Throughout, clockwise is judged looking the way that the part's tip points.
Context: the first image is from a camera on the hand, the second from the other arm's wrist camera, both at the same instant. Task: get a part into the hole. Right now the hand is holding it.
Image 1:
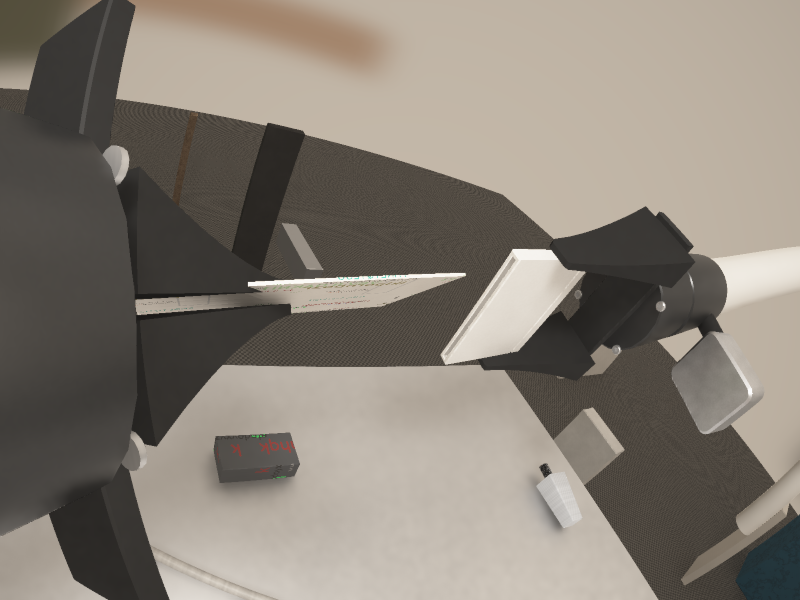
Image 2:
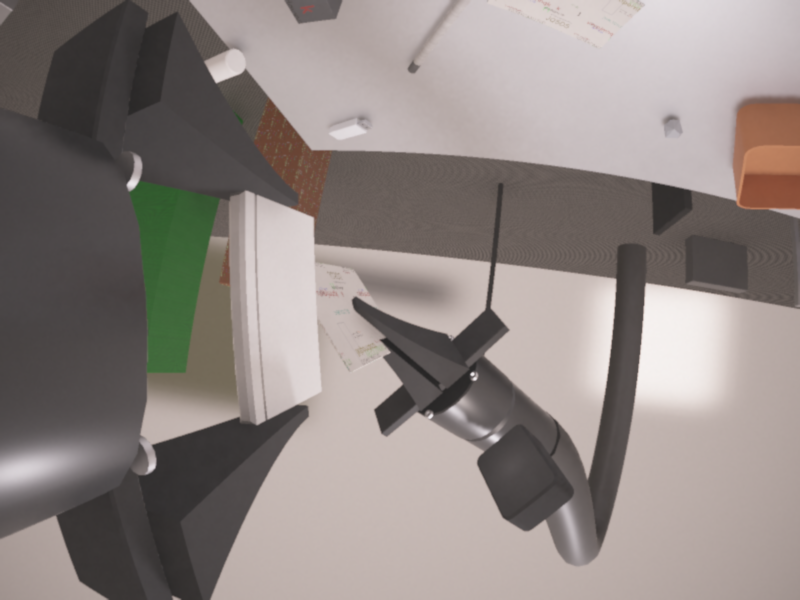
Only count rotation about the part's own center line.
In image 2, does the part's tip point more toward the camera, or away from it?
toward
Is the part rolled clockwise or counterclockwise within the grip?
counterclockwise
